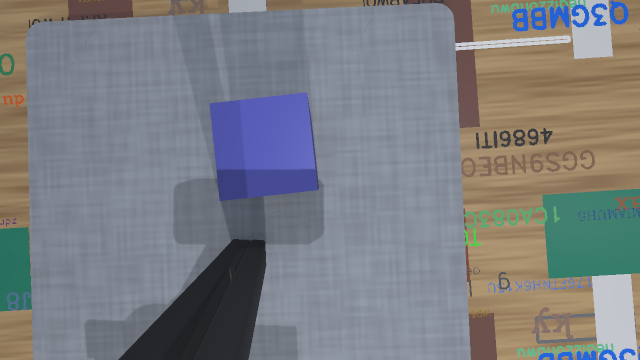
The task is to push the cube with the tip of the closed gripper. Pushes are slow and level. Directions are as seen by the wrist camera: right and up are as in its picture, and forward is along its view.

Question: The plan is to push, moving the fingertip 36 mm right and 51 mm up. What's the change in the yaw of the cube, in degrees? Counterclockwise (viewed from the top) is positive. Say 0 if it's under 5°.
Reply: 24

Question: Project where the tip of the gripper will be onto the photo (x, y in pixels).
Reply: [310, 168]

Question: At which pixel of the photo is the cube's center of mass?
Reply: [273, 152]

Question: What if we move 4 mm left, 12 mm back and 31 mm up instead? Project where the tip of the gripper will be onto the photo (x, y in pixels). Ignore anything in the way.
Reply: [235, 202]

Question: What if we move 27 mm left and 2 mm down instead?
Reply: [203, 256]
